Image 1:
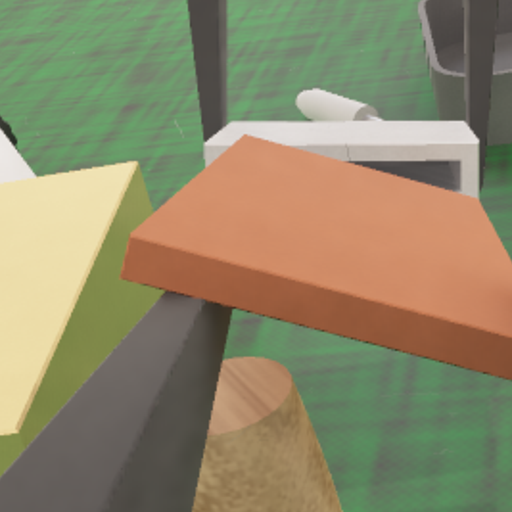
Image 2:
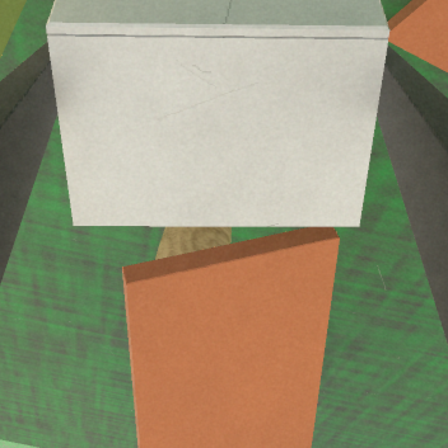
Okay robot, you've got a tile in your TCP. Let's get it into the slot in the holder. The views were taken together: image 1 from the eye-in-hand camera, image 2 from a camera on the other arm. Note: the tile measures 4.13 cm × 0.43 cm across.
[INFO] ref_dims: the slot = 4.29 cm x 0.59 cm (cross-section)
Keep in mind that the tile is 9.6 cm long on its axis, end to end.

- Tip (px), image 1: (359, 178)
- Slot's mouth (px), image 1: (343, 177)
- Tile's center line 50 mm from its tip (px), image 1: (352, 228)
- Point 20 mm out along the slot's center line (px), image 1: (339, 194)
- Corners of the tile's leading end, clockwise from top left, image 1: (244, 133), (477, 198), (470, 221), (238, 158)
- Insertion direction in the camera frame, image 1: [-0.05, -0.22, 0.97]
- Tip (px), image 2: (233, 251)
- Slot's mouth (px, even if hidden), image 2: (217, 202)
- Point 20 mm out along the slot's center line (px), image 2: (216, 275)
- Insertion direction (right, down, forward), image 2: [0.03, -0.82, -0.57]
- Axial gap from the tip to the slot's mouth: 11 mm
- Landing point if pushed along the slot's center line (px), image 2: (234, 207)
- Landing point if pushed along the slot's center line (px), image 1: (360, 169)
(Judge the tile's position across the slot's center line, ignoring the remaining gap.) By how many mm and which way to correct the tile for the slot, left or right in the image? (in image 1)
3 mm left
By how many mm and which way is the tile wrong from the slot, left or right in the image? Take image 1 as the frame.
3 mm right
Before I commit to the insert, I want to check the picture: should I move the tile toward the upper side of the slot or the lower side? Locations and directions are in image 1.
Move it toward the lower side in the picture.
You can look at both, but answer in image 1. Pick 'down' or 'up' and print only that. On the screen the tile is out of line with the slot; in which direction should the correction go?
down
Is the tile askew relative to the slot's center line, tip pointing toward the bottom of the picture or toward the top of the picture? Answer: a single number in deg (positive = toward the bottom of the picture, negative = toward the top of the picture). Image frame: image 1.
0
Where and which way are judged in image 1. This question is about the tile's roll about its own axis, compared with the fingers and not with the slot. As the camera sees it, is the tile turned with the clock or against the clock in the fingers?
with
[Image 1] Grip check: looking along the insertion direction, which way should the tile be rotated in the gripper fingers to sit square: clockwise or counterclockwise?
Counterclockwise
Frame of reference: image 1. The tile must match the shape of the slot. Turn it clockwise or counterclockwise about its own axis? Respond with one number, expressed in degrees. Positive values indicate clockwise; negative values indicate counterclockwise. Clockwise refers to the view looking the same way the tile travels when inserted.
-16
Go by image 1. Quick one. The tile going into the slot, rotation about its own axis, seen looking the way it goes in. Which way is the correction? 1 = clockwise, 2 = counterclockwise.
2
